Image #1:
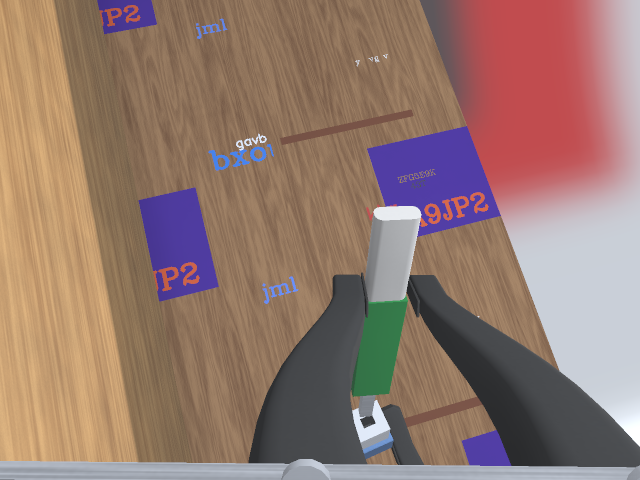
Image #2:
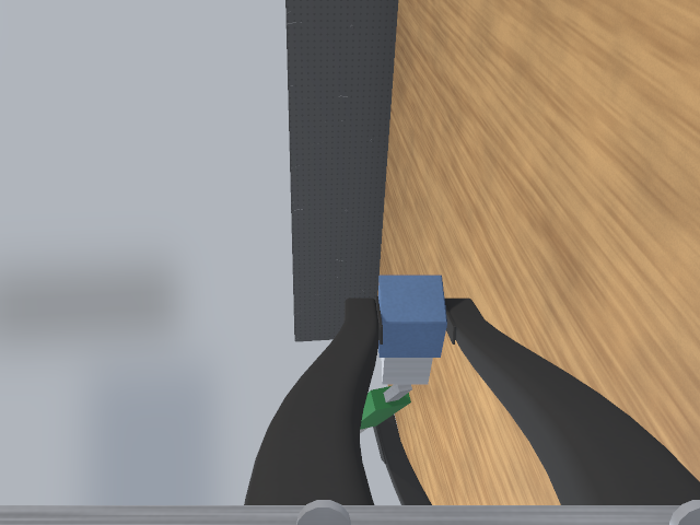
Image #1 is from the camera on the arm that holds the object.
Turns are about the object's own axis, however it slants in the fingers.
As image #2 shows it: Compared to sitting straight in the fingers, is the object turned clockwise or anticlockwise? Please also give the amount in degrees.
clockwise, 8°
